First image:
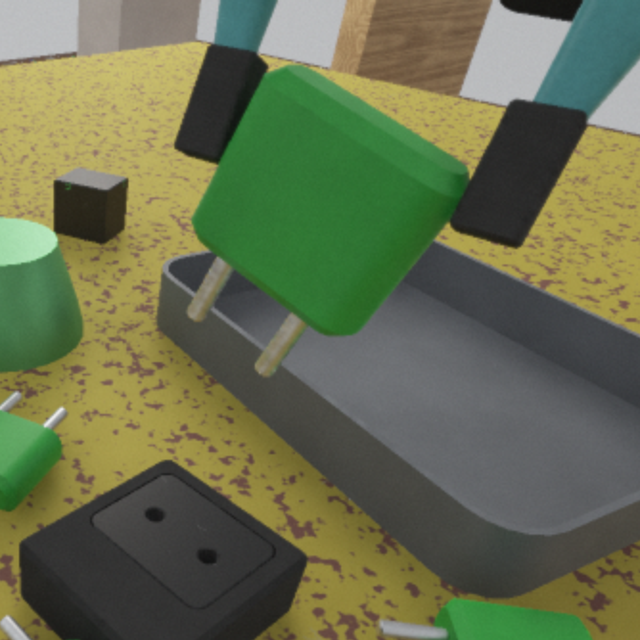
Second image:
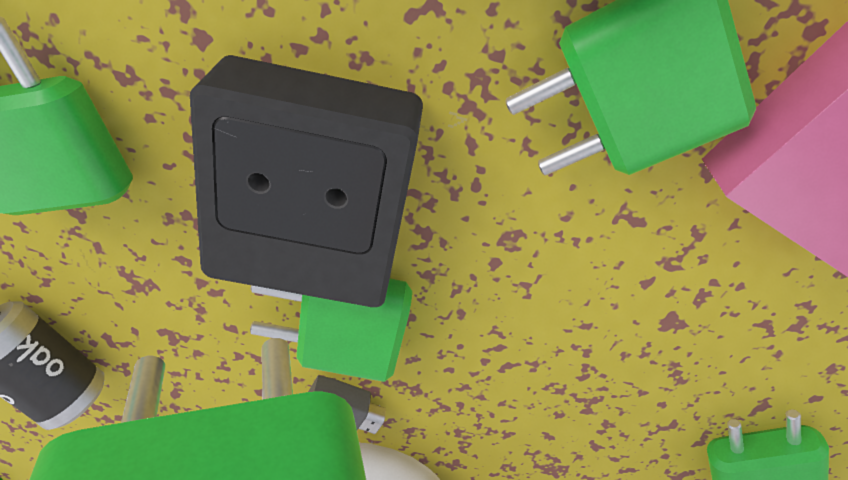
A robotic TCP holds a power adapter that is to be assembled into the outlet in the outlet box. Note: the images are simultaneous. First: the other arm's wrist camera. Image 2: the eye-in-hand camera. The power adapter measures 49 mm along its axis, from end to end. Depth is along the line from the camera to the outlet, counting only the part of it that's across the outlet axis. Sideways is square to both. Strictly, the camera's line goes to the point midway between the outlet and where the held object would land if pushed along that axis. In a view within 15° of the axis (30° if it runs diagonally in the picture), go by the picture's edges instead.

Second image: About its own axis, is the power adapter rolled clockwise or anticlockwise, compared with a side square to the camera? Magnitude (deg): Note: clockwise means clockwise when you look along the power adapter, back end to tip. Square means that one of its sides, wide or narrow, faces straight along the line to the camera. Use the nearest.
12° anticlockwise

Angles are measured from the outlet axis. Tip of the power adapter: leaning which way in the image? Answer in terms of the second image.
Left

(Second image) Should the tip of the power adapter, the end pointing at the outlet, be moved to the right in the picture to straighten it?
Yes

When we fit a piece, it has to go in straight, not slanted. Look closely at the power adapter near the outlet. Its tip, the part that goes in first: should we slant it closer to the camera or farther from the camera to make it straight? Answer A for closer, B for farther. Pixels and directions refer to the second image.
A

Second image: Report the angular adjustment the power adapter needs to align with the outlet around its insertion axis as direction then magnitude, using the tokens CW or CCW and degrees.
CW 9

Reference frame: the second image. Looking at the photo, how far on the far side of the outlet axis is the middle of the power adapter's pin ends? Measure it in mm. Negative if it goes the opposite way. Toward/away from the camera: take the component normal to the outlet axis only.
-4
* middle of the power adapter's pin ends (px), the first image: (228, 343)
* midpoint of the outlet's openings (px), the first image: (180, 534)
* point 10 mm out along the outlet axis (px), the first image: (186, 507)
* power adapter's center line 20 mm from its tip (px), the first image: (278, 264)
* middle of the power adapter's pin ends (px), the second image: (214, 354)
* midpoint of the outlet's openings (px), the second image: (297, 190)
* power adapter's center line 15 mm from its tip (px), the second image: (209, 426)
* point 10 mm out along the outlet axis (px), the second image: (286, 214)
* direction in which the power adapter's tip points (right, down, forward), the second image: [-0.25, -0.50, 0.83]
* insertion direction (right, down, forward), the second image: [0.06, -0.60, 0.80]
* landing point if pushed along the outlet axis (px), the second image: (297, 176)
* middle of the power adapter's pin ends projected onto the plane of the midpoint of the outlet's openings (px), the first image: (191, 527)

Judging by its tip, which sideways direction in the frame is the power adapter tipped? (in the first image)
Left

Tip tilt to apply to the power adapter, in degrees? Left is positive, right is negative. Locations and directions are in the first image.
-19°
